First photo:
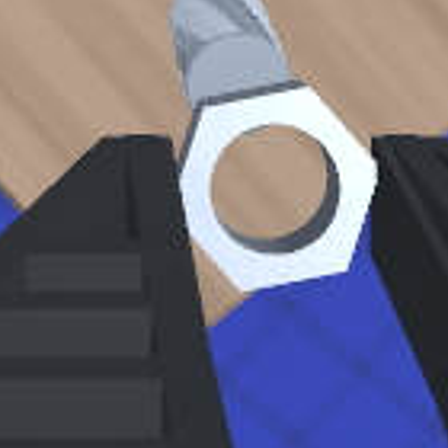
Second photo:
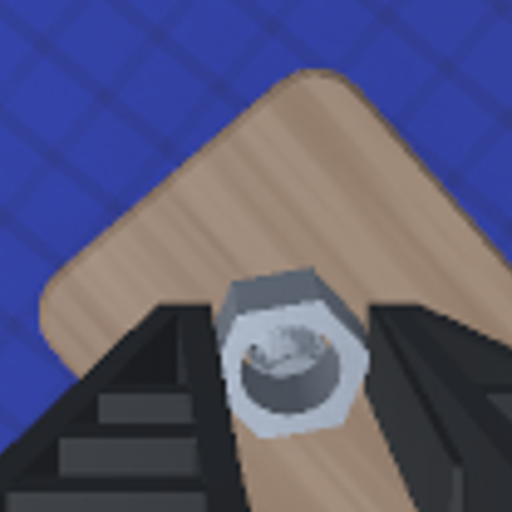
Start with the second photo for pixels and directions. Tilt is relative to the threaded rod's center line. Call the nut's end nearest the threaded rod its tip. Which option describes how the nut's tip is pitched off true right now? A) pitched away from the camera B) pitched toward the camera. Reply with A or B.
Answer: B

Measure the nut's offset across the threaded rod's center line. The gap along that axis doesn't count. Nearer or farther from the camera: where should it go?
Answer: farther

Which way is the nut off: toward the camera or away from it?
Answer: Toward the camera, 6.6 mm.
